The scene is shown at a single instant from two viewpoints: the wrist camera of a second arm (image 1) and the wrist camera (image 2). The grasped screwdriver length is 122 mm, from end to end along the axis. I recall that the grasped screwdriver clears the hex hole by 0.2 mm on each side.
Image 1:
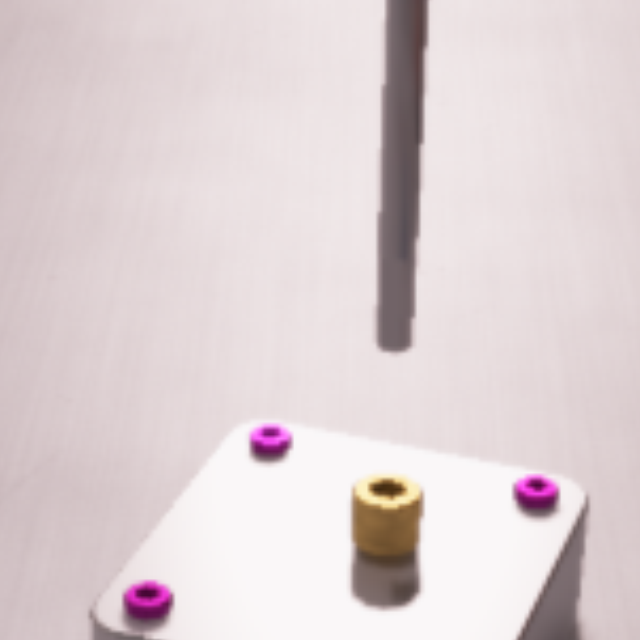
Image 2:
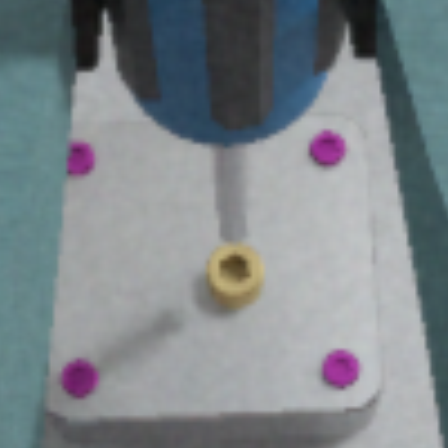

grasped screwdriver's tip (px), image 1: (393, 346)
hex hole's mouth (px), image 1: (387, 488)
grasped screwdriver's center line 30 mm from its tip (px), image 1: (405, 48)
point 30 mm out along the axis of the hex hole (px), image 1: (398, 215)
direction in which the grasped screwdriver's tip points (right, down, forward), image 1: [0.00, 0.83, 0.55]
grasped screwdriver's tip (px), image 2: (233, 231)
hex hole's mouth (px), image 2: (234, 269)
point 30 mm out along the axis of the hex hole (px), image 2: (231, 194)
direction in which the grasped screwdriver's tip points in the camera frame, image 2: [0.05, 0.35, 0.93]
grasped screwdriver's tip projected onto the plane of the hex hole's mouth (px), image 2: (234, 269)
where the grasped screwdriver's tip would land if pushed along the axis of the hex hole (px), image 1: (388, 489)

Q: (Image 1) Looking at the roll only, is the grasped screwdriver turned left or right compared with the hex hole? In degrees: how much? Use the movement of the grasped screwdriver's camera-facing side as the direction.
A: Hard to tell from this view: probably between 22° left and 13° right. A closer look or another angle would help.
